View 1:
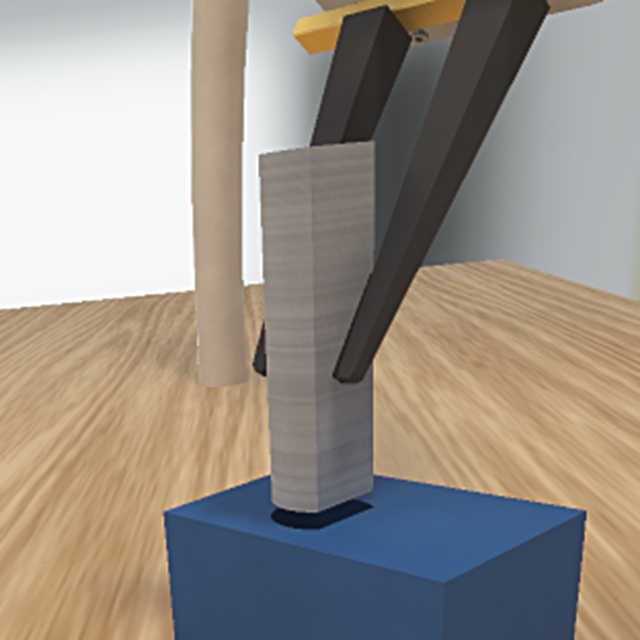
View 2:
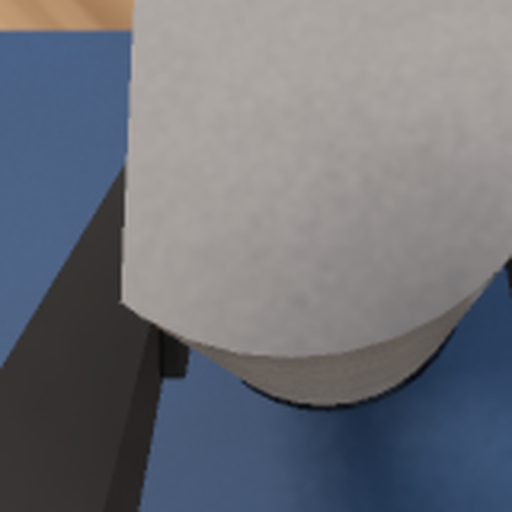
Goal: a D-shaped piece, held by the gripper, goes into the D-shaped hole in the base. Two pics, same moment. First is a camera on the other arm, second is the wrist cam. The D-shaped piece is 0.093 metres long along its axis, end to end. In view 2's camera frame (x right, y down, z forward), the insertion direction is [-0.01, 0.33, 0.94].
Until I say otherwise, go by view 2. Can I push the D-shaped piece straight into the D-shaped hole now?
Yes. It's lined up and straight, so push it straight in.
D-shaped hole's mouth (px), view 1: (323, 513)
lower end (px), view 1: (323, 496)
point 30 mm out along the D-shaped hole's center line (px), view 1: (321, 413)
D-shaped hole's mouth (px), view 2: (327, 261)
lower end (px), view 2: (325, 255)
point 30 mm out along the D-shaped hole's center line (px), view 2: (322, 226)
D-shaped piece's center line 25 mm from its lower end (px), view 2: (320, 225)
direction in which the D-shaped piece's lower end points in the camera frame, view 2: [-0.01, 0.33, 0.94]
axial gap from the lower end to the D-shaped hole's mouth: 5 mm
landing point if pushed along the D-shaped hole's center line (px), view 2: (326, 260)
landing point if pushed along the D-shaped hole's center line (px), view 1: (323, 513)
